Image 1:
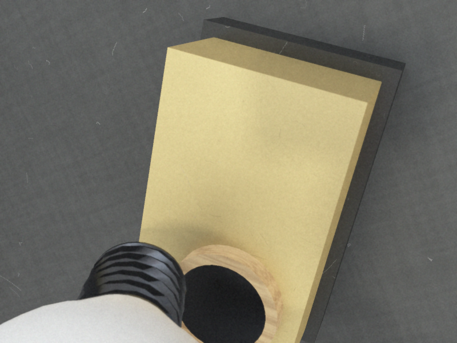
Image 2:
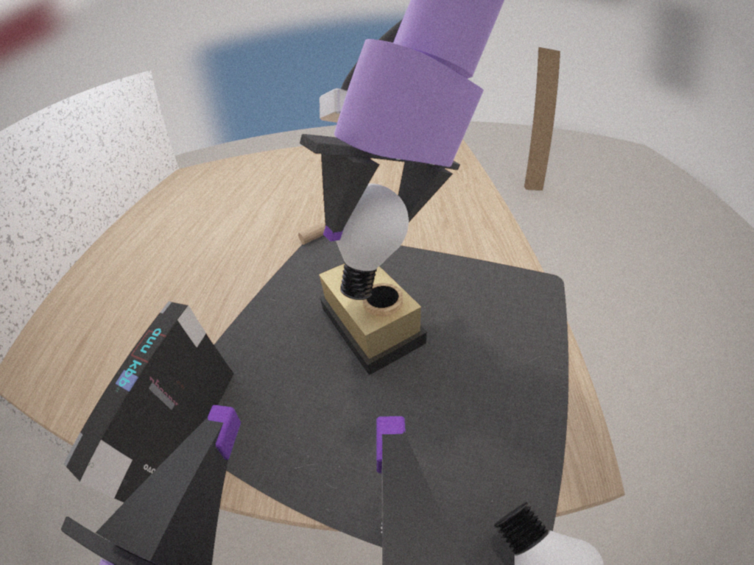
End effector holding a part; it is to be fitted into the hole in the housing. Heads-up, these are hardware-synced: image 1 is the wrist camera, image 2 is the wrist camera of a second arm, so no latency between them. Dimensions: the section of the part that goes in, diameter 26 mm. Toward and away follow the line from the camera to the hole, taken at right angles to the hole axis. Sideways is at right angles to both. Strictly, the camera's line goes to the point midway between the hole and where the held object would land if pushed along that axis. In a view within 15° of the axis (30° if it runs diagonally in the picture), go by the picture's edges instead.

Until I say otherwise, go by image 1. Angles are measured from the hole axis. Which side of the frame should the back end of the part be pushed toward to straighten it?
Left

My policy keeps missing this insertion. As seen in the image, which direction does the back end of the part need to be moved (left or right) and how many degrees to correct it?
Left, 17 degrees
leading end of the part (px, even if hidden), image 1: (138, 282)
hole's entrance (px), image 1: (219, 308)
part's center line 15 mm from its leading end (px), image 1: (128, 315)
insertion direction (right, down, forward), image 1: [0.36, -0.30, 0.88]
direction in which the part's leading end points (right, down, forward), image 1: [0.00, -0.34, 0.94]
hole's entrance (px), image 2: (382, 296)
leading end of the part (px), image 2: (355, 292)
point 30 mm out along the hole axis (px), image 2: (380, 268)
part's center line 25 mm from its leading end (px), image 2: (361, 263)
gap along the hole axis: 11.1 mm
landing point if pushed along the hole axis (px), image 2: (357, 302)
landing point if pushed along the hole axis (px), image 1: (158, 263)
